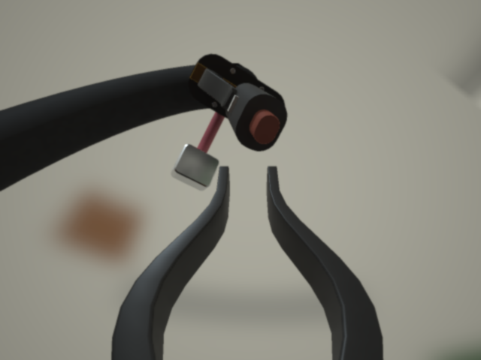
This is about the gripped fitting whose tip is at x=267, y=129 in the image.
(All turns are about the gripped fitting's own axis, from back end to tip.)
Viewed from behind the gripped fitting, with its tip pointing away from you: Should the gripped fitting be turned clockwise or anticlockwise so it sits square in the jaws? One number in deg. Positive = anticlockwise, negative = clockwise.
4
